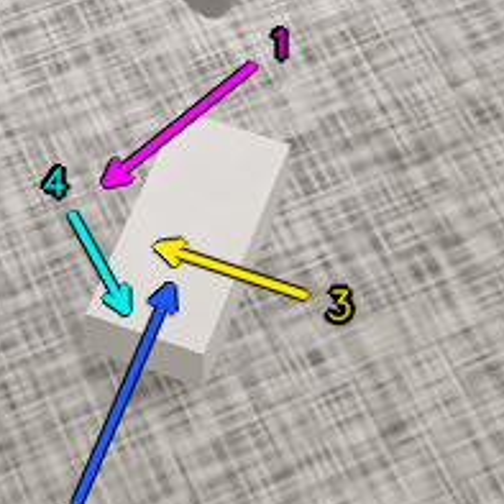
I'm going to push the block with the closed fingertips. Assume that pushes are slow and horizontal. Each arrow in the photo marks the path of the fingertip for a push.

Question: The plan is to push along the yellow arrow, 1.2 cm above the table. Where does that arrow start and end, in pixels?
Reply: From (303, 295) to (158, 246)

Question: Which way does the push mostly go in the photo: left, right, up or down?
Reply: left

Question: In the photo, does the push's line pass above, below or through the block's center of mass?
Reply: Below it

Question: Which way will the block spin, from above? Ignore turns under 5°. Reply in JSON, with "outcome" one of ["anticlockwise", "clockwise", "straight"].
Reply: {"outcome": "clockwise"}
